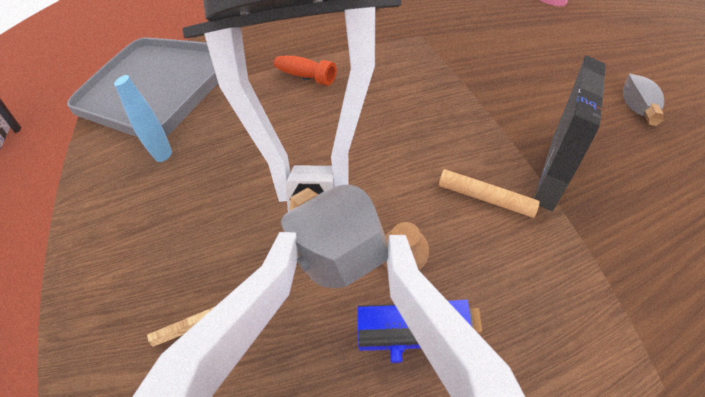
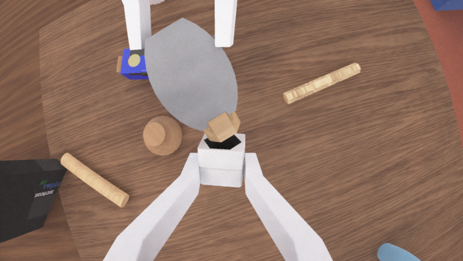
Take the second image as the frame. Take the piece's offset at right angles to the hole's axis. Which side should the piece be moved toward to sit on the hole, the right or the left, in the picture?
left
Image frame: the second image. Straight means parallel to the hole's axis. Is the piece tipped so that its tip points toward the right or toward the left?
Its tip points toward the right.
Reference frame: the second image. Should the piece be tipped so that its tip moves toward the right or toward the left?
Its tip should move toward the left.
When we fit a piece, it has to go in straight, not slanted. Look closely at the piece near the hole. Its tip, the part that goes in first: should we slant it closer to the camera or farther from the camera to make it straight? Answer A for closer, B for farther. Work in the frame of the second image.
A
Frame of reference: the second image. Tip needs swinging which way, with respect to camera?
Toward the camera.
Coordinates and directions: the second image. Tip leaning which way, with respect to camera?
Away from the camera.
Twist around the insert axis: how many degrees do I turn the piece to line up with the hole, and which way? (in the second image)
21°, clockwise
